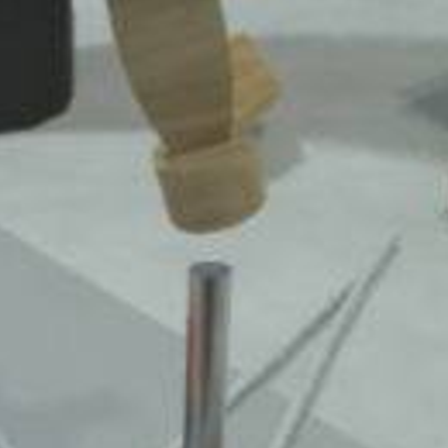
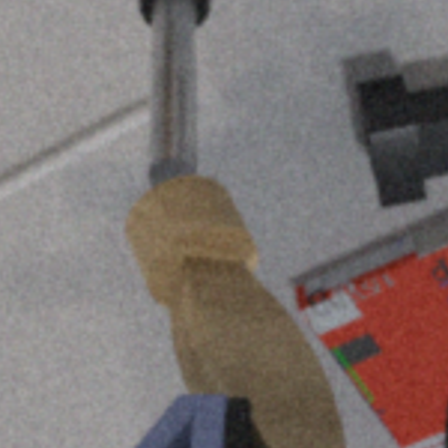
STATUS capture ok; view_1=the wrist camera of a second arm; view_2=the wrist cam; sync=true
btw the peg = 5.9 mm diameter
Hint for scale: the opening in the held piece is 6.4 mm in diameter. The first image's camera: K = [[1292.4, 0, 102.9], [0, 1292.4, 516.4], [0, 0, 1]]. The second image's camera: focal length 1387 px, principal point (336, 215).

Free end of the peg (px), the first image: (210, 269)
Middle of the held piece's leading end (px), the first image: (218, 207)
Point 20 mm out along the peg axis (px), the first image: (216, 118)
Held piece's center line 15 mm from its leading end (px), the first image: (189, 98)
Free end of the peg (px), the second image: (172, 176)
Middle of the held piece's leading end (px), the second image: (178, 216)
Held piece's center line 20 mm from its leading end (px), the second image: (238, 341)
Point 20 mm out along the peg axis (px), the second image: (170, 301)
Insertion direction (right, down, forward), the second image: [-0.07, -0.71, 0.70]
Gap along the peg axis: 9.5 mm
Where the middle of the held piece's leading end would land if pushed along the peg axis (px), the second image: (178, 160)
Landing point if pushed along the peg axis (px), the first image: (215, 277)
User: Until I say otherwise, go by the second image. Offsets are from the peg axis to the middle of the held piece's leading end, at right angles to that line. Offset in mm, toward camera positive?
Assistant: 2.7 mm
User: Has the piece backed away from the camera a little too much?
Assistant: No
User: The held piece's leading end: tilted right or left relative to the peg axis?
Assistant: Left
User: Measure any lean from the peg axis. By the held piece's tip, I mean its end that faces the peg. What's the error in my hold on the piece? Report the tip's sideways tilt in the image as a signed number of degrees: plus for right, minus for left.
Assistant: -19°
